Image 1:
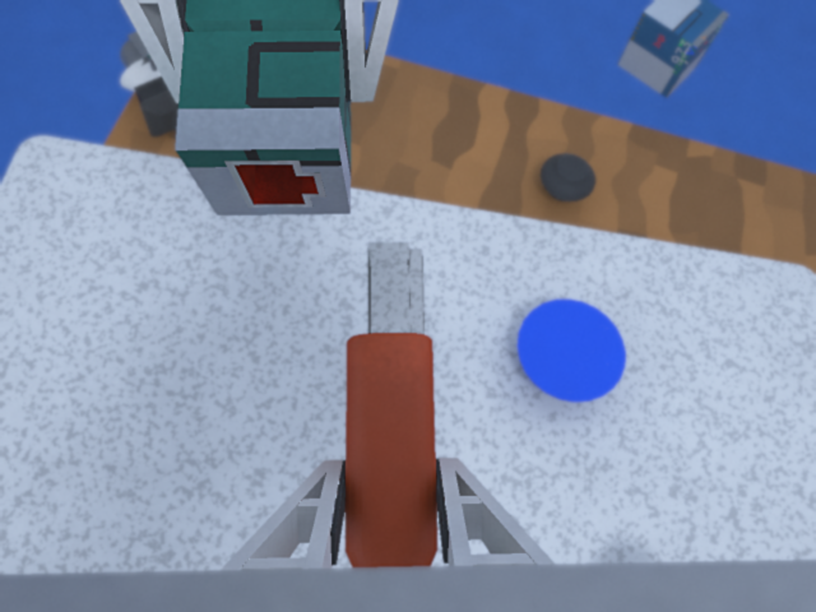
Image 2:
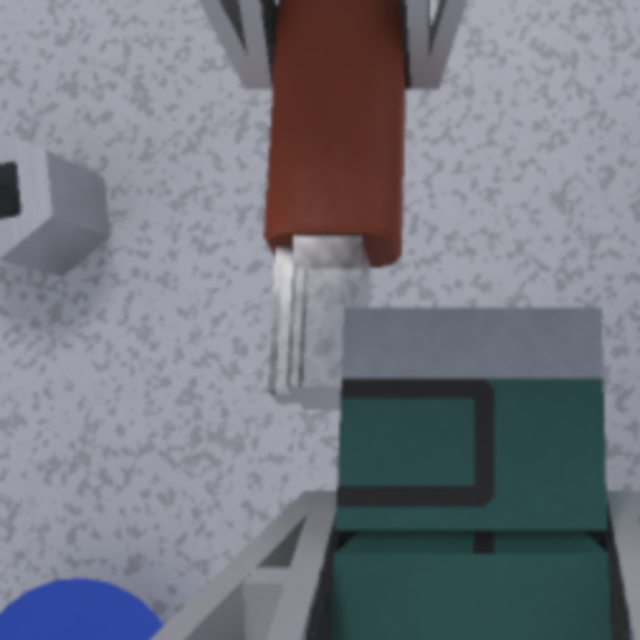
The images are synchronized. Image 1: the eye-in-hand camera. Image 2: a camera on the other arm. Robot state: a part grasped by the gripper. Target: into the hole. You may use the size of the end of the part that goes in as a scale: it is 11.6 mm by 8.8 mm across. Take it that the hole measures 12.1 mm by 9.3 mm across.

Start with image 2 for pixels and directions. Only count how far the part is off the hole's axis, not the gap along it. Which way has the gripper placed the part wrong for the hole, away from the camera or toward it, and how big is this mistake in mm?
Away from the camera, 27 mm.

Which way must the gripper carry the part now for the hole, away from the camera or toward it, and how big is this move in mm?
Toward the camera, 27 mm.

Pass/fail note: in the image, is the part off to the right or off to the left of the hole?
Off to the left

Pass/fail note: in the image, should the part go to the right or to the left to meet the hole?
To the right

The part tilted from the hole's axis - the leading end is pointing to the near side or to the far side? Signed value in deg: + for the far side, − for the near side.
0

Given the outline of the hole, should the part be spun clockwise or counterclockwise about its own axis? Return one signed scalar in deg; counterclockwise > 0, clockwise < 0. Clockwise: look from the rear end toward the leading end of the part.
0
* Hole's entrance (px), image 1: (271, 185)
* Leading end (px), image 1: (389, 253)
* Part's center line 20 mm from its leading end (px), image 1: (390, 373)
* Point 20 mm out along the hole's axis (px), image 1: (266, 335)
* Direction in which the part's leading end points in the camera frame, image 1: [-0.02, -0.96, 0.27]
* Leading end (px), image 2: (327, 398)
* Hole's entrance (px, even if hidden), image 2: (474, 337)
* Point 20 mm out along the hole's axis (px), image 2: (475, 108)
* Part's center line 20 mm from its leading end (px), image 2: (335, 204)
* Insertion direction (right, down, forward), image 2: [0.00, 0.93, -0.36]
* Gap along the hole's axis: 0 mm
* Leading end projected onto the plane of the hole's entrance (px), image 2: (327, 400)
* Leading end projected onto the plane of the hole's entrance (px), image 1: (389, 252)
